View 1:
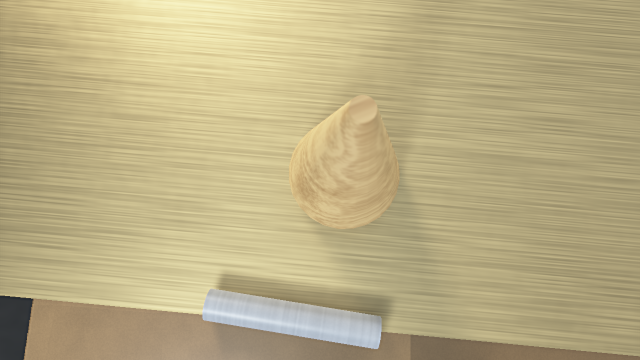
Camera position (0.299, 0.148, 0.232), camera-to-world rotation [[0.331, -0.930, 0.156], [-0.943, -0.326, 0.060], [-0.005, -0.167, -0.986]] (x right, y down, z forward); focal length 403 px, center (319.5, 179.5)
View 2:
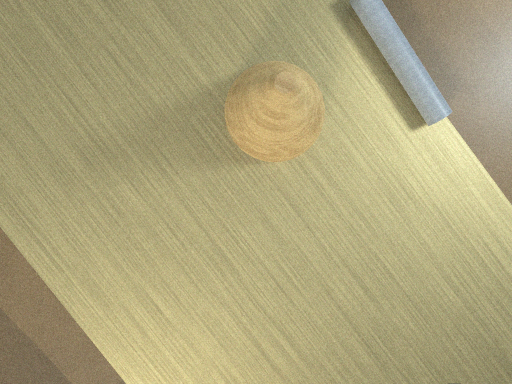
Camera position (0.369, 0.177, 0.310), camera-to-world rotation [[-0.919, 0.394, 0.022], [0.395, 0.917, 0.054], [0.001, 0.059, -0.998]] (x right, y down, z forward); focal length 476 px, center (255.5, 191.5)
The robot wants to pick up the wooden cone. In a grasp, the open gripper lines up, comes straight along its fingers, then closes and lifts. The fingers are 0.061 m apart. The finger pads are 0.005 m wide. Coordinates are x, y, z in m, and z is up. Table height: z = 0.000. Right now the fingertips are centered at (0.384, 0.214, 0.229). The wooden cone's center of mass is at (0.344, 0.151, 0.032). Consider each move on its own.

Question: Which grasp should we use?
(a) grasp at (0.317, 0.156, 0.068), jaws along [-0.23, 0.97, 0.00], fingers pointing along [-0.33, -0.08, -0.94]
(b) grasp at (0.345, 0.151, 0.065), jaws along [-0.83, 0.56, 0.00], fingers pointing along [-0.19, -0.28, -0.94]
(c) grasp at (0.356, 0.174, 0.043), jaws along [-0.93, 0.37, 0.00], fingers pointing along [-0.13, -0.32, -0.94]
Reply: (b)
